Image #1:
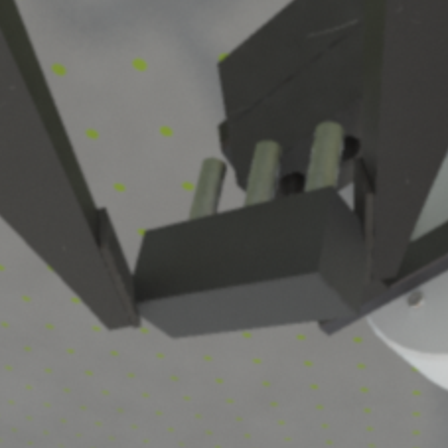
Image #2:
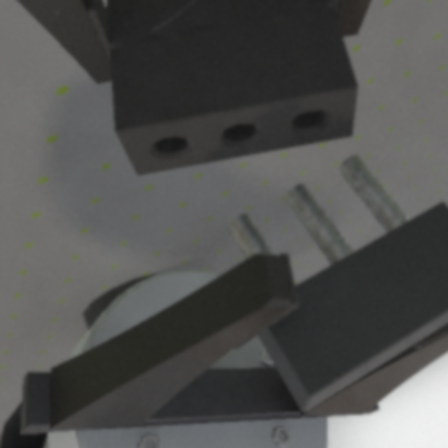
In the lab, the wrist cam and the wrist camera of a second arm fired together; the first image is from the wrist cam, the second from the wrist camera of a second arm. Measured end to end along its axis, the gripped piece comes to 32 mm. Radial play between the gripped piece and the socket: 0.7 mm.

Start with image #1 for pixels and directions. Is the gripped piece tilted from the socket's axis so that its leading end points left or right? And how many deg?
right, 20 degrees
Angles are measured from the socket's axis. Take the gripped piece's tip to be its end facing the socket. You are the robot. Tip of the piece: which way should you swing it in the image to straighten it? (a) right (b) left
b
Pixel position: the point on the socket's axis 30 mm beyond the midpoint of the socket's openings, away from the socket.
(380, 270)
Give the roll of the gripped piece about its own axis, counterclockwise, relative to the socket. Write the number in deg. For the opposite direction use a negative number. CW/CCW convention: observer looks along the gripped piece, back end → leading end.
-6
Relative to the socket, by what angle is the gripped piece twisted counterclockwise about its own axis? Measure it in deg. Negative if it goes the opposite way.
-6
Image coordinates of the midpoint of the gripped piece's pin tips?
(269, 149)
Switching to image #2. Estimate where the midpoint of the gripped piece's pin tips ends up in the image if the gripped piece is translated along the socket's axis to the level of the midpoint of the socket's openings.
(289, 166)
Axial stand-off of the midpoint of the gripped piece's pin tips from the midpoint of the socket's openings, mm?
5.4 mm
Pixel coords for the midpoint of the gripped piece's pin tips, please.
(294, 191)
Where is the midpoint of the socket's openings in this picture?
(240, 135)
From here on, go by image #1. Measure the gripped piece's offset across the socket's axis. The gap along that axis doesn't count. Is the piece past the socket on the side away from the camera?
No
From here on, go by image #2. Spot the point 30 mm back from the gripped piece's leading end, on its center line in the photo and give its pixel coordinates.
(397, 335)
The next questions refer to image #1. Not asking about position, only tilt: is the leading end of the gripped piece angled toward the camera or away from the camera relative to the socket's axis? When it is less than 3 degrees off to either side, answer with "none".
toward
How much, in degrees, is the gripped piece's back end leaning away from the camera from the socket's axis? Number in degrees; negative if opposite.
8
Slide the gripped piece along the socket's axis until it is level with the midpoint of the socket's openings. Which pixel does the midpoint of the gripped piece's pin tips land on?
(265, 130)
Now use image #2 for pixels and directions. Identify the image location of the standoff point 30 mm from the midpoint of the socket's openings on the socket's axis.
(272, 309)
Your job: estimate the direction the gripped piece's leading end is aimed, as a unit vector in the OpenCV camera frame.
[-0.48, -0.72, 0.50]
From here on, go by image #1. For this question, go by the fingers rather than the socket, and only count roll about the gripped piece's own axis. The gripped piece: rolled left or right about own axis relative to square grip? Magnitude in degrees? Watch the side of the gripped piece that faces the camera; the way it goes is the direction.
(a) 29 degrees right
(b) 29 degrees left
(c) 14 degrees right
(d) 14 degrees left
b
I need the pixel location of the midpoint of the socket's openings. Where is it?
(345, 151)
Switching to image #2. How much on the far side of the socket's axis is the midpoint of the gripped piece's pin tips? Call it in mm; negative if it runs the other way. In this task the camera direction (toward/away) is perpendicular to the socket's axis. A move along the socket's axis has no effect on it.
14.6
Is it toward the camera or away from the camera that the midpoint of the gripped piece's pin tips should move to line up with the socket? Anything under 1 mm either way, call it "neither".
toward
